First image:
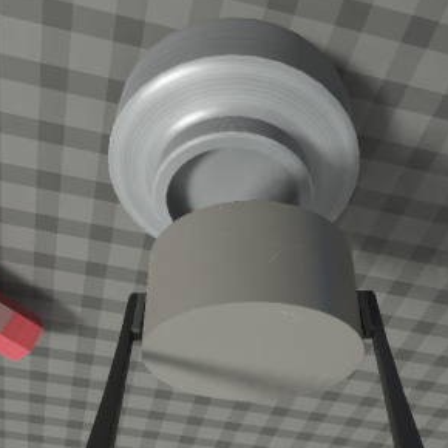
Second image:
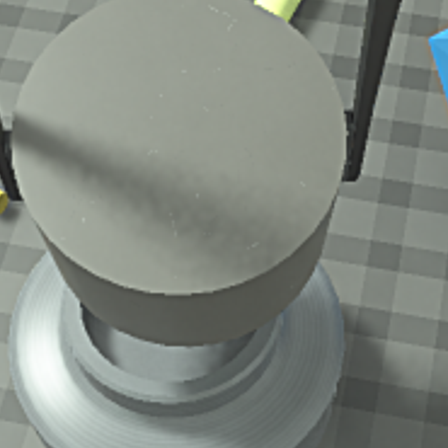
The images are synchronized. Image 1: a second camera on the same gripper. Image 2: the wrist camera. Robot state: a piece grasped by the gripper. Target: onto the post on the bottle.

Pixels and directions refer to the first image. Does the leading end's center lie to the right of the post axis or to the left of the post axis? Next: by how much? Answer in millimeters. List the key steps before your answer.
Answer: Leading end at (250, 264), post at (233, 203)
Gap along the axis ≈ 30.4 mm
Pushed straight on, it lands at (250, 198)
Its miss has a component of 16.9 px right
Scale that way ≈ 3.09 px/mm
Offset = 16.9 / 3.09 = 5.5 mm
Answer: Right, 5.5 mm

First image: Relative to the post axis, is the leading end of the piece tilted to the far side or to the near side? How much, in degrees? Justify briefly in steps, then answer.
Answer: Leading end at (250, 264)
20 mm back along its center line: (251, 325)
If it were straight, that would be at (251, 317)
The difference has a component of 9.0 px to the far side
At about 2.4 px/mm, that's 9.0 / 2.4 = 3.8 mm
Its tail end leans asin(3.8 / 20) = 11° that way, so its leading end points to the near side
Answer: Near side, 11°

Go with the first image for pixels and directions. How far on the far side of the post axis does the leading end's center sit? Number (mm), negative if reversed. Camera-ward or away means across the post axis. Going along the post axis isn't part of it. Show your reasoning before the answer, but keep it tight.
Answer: The first image: leading end at (250, 264), post at (233, 203)
The second image: leading end at (187, 212), post at (171, 299)
Let g be the gap along the axis, d the offset away from the first image's camera, and s the offset to the right in the first image
s ≈ 5.5 mm
In the first image it looks 17.5 mm out along the axis: 0.63 g + 0.77 d - 0.02 s = 17.5
In the second image it looks 17.0 mm out along the axis: 0.52 g - 0.85 d - 0.09 s = 17.0
Solving: g = 30.4 mm, d = -2.0 mm
Answer: -2.0
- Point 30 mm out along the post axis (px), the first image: (231, 268)
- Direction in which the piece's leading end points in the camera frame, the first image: [0.01, -0.82, 0.57]
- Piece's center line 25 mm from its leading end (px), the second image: (180, 149)
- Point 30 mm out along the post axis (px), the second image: (160, 223)
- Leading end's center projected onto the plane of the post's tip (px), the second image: (194, 290)
